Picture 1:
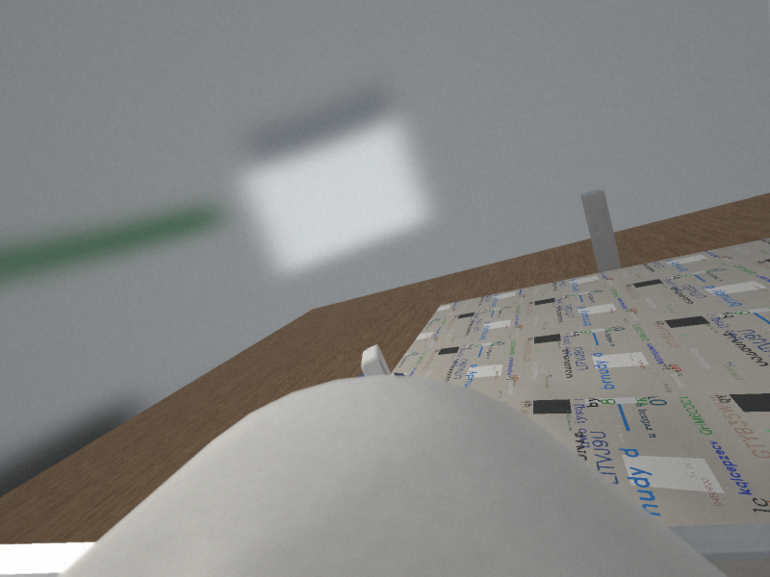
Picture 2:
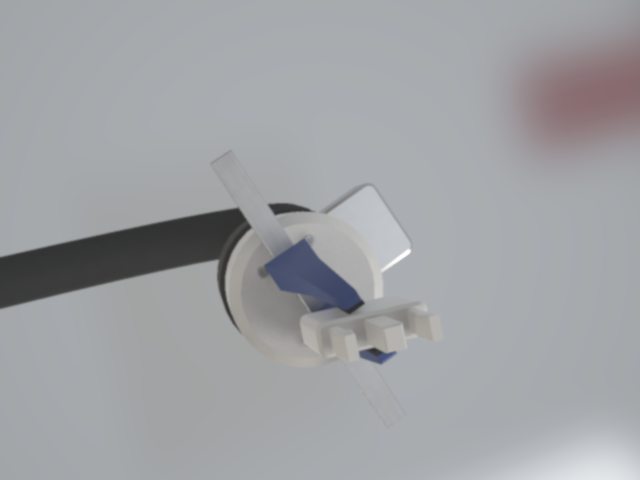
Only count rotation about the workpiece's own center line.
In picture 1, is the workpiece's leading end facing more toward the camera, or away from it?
Away
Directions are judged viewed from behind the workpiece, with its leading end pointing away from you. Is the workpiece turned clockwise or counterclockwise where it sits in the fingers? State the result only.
Counterclockwise
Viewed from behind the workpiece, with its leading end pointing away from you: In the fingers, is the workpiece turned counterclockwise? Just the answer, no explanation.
Yes
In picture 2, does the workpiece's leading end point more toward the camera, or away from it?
Toward
